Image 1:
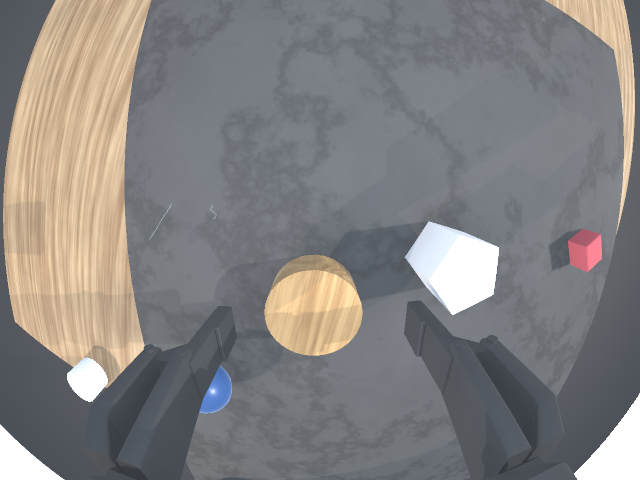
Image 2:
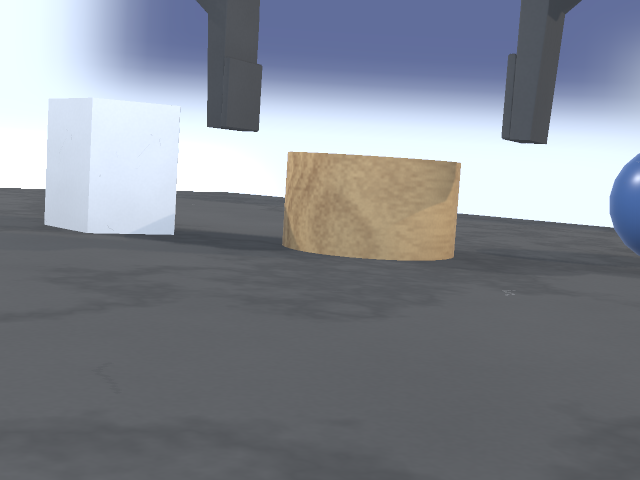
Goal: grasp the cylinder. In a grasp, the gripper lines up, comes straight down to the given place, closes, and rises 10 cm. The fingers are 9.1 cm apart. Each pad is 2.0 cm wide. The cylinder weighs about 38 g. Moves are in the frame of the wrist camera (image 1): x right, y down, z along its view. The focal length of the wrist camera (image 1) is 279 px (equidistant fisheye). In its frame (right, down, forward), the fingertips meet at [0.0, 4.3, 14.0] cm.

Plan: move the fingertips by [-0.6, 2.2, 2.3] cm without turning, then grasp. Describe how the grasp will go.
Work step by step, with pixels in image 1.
Open fingertips: [237, 344] and [382, 341]
Their height above the table: 1.7 cm
Way in: clear.
The fingers overlap it by 1.1 cm from their tips.
They meet a corner or a slope.
That's too steep for friction to hold.
Answer: It slips out as the fingers close.
